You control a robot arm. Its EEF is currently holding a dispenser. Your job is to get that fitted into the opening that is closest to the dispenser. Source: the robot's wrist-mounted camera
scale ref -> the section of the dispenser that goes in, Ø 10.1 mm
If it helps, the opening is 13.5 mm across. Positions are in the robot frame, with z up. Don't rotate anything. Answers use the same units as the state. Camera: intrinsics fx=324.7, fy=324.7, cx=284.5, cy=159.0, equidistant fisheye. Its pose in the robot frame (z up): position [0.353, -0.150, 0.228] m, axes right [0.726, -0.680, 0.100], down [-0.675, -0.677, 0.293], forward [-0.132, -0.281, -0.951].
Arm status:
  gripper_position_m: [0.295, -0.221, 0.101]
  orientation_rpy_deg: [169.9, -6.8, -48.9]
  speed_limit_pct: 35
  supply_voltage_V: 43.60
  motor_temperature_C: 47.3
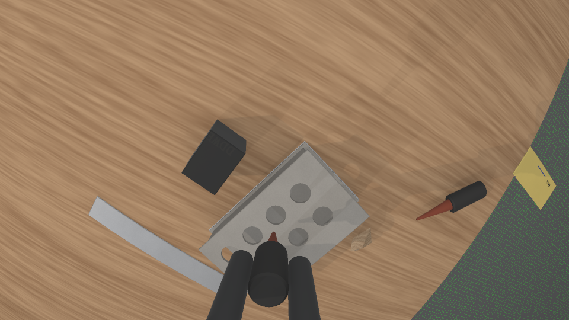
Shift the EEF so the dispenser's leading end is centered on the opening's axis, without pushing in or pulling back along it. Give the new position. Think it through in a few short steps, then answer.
Now at [0.295, -0.221, 0.101]
Move by [0.004, 0.003, -0.001]
x: 0.295 + 0.004 = 0.299
y: -0.221 + 0.003 = -0.218
z: 0.101 - 0.001 = 0.100
=> [0.299, -0.218, 0.100]
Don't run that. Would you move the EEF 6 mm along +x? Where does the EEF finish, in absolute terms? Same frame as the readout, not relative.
[0.301, -0.221, 0.101]
